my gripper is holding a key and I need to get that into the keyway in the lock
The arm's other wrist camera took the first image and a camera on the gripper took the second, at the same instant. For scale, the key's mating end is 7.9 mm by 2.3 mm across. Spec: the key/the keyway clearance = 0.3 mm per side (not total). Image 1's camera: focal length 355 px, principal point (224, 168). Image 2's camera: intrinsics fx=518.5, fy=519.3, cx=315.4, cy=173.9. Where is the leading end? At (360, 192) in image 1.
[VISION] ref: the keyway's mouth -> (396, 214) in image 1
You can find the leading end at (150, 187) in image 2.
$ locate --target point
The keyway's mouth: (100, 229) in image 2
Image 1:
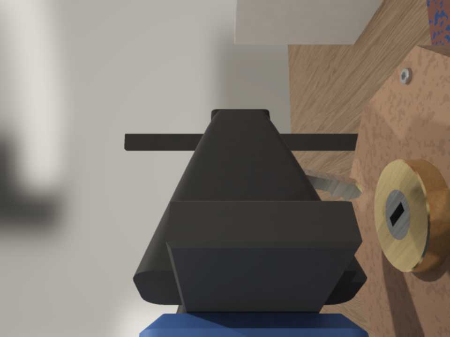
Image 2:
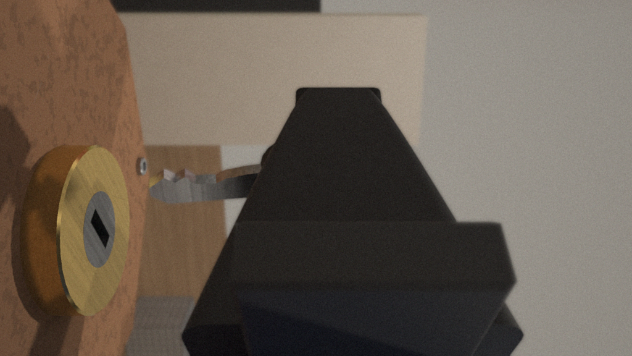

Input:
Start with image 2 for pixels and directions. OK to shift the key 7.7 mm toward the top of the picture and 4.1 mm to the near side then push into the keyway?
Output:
No. That move goes the wrong way. Swing the key's rear end 4° toward the bottom of the picture and 11° to the near side, pivoting on its leading end. Shift the key 7.7 mm toward the bottom of the picture and 4.1 mm to the near side. Then slide it straight in.

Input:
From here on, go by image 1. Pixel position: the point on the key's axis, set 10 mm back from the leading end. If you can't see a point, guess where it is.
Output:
(326, 185)

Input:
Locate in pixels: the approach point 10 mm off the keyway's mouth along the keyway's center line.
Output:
(360, 214)

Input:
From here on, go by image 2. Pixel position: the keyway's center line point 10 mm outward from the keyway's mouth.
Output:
(154, 229)

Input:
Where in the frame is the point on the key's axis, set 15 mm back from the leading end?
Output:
(229, 182)

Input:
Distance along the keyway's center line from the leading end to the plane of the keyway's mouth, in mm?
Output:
7.6 mm

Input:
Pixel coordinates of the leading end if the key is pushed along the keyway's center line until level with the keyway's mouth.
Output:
(110, 187)

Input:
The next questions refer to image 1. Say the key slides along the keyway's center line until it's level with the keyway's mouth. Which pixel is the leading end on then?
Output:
(386, 192)

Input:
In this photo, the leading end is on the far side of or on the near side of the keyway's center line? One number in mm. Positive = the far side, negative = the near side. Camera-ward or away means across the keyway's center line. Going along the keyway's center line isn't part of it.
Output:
+6.0

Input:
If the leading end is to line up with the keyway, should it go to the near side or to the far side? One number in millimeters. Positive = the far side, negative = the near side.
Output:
-6.0
